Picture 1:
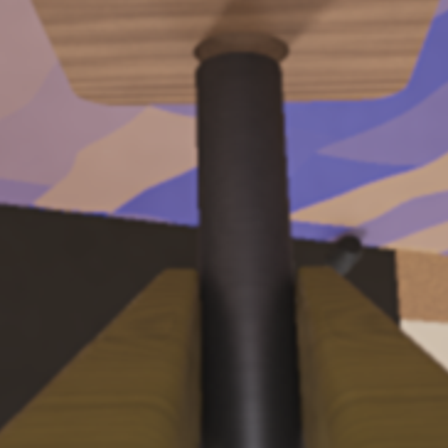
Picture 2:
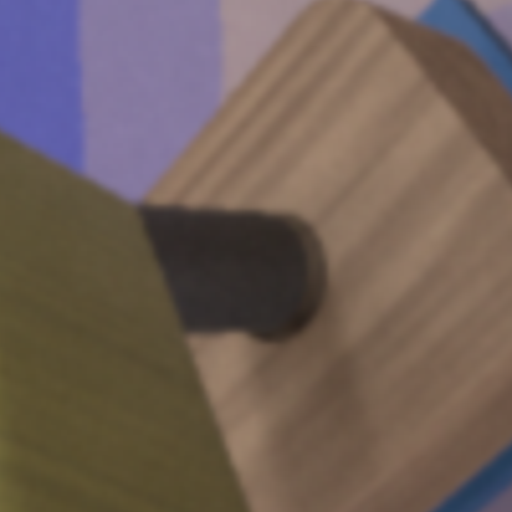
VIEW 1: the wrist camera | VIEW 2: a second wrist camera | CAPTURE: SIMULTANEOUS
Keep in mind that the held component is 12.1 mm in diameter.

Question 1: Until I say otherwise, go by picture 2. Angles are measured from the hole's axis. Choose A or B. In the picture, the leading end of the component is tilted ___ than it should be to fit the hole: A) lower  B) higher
B
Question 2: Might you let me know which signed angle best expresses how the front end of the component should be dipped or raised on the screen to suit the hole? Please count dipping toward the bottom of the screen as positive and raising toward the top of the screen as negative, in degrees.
+4.0°
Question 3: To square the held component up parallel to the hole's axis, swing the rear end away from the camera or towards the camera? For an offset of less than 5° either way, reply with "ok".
ok
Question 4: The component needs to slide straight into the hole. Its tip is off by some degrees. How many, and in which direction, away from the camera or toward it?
2.7 degrees, away from the camera.
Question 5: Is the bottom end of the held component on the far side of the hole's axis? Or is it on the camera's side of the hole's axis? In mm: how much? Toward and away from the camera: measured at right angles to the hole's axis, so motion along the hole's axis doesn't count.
0 mm
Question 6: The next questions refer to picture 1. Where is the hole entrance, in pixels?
(241, 52)
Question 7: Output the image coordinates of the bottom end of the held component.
(238, 72)
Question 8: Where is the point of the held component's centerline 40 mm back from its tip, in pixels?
(250, 363)
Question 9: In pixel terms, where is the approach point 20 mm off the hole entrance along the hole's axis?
(244, 191)
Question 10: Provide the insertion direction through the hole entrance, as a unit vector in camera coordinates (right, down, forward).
[-0.02, -0.95, 0.31]
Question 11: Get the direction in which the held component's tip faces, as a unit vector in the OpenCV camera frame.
[-0.04, -0.92, 0.39]
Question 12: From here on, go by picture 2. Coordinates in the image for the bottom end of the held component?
(258, 271)
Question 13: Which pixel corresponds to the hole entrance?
(274, 277)
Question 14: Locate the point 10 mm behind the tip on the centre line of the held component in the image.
(194, 271)
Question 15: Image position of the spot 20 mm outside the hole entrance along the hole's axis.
(136, 259)
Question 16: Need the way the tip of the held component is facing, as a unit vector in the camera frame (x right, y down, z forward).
[0.71, 0.09, 0.70]
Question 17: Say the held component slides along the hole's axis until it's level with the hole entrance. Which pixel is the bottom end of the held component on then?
(277, 273)
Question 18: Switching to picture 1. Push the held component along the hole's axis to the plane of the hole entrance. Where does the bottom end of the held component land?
(238, 52)
